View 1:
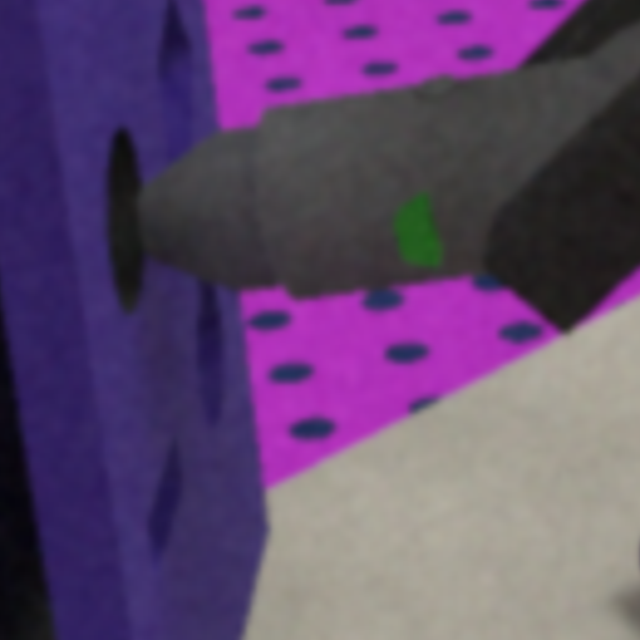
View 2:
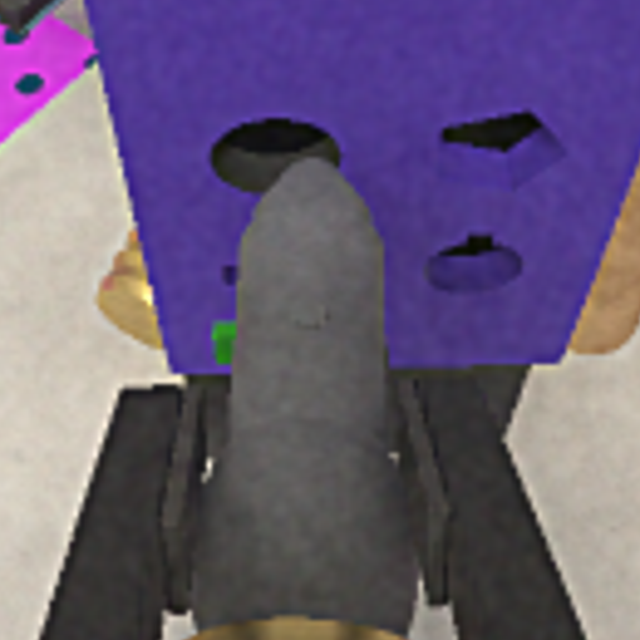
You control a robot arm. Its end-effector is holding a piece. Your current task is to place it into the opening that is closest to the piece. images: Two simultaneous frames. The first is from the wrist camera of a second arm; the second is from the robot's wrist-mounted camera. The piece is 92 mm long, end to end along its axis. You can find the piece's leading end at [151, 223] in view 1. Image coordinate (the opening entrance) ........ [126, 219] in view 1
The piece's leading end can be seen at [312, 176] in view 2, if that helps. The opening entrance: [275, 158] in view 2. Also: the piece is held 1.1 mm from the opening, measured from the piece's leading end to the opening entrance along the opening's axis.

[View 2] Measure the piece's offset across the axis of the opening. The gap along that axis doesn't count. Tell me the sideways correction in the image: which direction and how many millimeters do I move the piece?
Left, 4 mm
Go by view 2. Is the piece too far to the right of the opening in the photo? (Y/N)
Y
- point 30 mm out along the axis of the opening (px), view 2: [281, 382]
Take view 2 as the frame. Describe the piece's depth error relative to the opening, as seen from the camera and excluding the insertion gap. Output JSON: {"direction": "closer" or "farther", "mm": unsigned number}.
{"direction": "farther", "mm": 3}
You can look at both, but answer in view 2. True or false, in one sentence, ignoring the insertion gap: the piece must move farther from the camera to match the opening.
False, it must not move farther from the camera.
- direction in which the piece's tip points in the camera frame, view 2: [0.05, -0.85, 0.53]
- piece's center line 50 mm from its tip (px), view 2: [304, 548]
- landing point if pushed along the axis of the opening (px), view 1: [138, 224]
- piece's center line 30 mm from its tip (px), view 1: [493, 173]
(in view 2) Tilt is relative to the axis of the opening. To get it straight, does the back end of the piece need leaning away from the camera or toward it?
Away from the camera
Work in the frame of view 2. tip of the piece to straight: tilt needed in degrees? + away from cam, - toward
-8°
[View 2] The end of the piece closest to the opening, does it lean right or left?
It leans right.
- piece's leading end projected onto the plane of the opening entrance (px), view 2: [312, 169]
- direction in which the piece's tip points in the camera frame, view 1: [-0.97, 0.13, 0.21]
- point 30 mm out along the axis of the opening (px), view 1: [483, 207]
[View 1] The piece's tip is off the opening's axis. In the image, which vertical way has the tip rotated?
Down
